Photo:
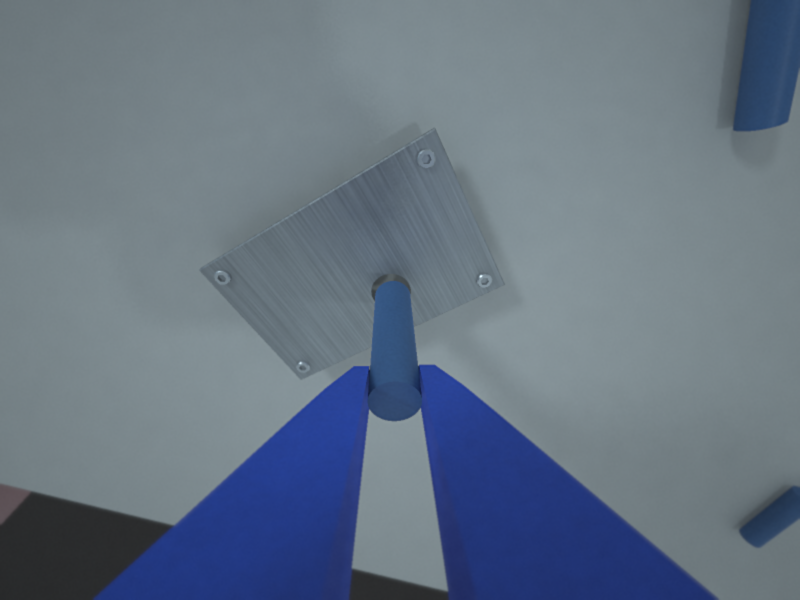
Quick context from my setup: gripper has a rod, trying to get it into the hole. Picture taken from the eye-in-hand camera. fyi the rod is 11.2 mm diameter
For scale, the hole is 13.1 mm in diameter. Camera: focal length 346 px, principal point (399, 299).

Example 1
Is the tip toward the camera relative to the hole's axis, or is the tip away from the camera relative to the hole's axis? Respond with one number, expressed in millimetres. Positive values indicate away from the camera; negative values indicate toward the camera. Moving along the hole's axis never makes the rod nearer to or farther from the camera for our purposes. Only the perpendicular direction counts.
-0.7

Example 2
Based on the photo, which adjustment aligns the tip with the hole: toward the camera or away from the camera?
away

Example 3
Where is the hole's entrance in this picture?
(391, 291)

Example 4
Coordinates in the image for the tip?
(392, 296)

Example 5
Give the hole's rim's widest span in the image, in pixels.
40 px

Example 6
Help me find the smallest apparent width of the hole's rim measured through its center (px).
35 px

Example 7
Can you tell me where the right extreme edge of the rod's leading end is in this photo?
(410, 296)

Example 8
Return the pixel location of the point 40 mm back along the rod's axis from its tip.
(394, 385)

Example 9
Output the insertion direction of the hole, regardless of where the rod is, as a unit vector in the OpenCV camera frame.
[-0.03, -0.49, 0.87]

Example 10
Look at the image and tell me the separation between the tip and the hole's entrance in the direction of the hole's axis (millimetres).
4.6 mm

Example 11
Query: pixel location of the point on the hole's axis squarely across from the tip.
(391, 298)

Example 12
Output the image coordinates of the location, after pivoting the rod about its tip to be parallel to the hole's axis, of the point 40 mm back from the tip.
(394, 386)

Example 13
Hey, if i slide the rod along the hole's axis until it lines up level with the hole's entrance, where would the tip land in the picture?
(392, 289)
